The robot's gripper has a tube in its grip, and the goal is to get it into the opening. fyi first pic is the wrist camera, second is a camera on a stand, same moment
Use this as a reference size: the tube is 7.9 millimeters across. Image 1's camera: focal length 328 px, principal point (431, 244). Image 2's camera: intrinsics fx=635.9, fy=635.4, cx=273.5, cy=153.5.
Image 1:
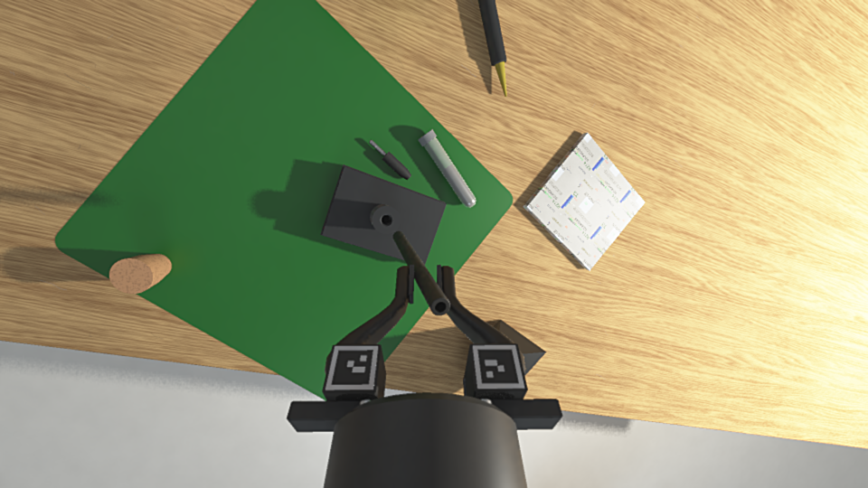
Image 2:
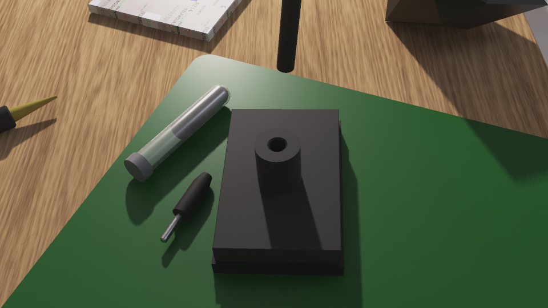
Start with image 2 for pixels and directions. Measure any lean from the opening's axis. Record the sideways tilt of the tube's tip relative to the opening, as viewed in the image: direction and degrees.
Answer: Left, 7°

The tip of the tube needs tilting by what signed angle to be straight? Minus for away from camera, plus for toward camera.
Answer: -2°

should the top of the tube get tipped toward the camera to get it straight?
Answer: yes

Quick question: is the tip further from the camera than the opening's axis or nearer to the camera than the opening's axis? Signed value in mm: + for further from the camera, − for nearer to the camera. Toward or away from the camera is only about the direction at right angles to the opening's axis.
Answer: 4.5

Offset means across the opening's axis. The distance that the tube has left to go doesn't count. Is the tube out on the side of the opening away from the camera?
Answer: Yes

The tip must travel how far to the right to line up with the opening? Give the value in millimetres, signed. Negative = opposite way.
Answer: -5.9

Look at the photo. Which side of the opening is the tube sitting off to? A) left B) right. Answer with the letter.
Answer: B
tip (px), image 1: (398, 236)
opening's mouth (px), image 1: (386, 220)
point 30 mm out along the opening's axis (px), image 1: (391, 224)
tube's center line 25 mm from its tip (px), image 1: (405, 247)
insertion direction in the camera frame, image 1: [-0.25, -0.17, 0.95]
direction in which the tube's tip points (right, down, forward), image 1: [-0.25, -0.29, 0.93]
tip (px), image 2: (285, 67)
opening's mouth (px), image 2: (277, 144)
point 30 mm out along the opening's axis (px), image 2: (274, 100)
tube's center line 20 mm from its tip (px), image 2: (288, 29)
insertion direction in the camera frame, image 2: [0.05, 0.66, 0.75]
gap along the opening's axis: 45.5 mm
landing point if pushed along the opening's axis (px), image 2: (288, 137)
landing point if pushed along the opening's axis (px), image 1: (390, 228)

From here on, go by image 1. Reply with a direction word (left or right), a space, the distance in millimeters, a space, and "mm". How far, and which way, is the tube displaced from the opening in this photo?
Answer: right 2.8 mm
